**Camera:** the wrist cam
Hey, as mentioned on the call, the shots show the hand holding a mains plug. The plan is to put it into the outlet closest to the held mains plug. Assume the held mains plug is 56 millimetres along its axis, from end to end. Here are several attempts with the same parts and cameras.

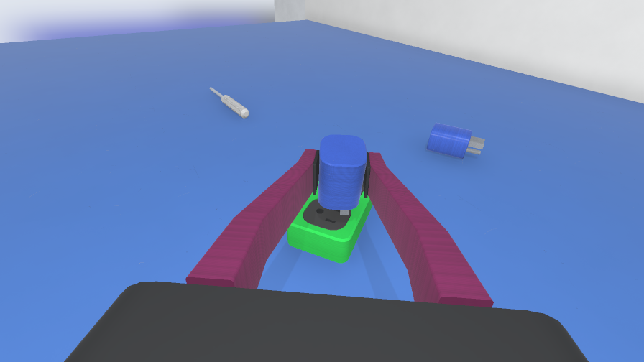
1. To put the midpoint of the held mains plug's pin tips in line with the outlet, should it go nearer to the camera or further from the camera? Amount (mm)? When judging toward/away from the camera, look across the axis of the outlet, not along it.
3 mm nearer
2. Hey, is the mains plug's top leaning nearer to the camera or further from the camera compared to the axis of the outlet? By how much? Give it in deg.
9° nearer
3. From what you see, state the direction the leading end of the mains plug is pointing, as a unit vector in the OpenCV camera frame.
[-0.04, 0.70, 0.71]

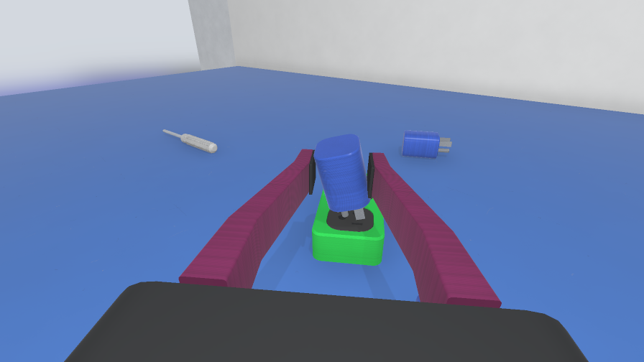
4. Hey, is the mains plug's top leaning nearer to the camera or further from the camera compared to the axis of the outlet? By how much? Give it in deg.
5° nearer
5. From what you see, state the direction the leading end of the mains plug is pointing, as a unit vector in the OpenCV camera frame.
[0.24, 0.82, 0.51]

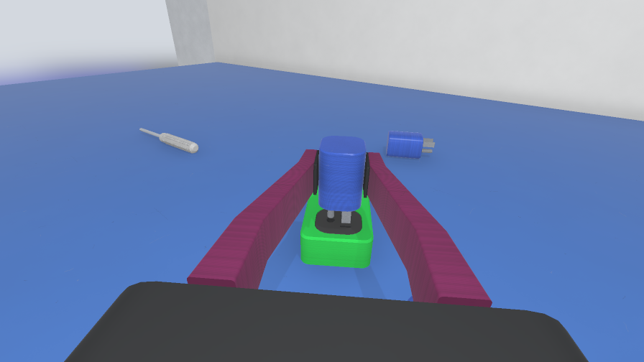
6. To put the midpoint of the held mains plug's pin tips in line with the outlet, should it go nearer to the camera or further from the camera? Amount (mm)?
0 mm
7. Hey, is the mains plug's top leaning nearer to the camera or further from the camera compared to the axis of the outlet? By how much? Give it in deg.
0°
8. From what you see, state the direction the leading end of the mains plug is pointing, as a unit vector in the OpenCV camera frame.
[-0.02, 0.87, 0.48]

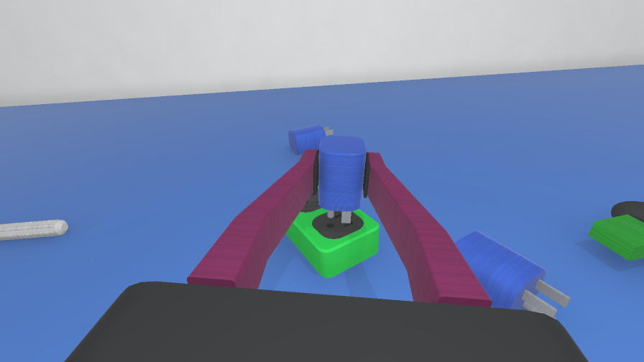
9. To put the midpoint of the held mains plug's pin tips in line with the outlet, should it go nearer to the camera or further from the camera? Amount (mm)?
2 mm nearer
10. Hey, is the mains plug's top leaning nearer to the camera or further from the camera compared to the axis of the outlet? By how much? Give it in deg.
0°
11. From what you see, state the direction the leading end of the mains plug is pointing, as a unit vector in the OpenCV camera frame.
[-0.02, 0.87, 0.48]

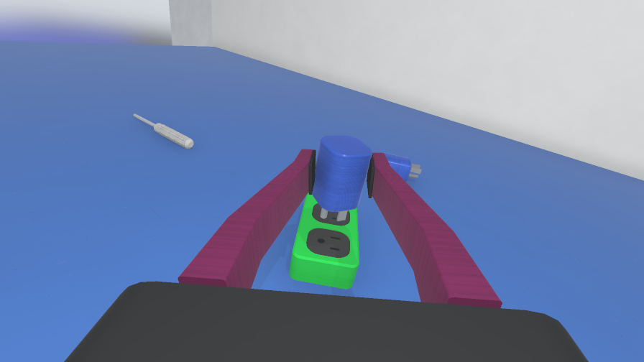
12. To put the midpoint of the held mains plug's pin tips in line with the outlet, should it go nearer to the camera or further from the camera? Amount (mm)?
4 mm further
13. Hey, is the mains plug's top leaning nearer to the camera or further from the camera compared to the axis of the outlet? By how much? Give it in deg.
0°
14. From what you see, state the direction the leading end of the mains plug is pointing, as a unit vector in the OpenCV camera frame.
[-0.16, 0.86, 0.49]

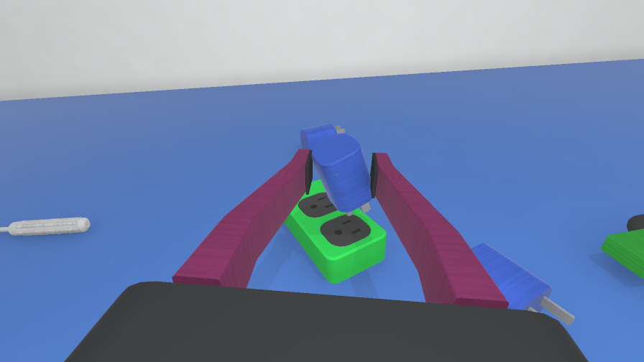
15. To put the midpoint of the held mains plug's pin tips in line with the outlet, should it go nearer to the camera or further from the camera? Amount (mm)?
8 mm nearer
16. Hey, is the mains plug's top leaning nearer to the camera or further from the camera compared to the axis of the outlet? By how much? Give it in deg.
8° nearer
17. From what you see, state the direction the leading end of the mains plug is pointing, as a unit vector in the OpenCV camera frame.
[0.32, 0.75, 0.58]

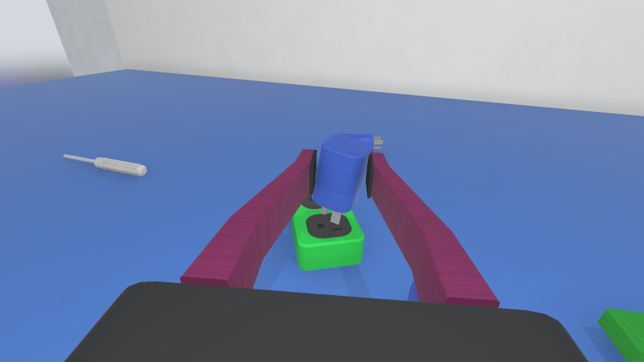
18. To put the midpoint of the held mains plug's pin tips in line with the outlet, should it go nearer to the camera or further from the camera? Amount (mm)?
10 mm further
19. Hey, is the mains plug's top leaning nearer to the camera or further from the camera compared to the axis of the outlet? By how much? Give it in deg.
1° nearer
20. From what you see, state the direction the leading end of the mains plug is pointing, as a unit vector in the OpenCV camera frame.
[-0.16, 0.85, 0.50]
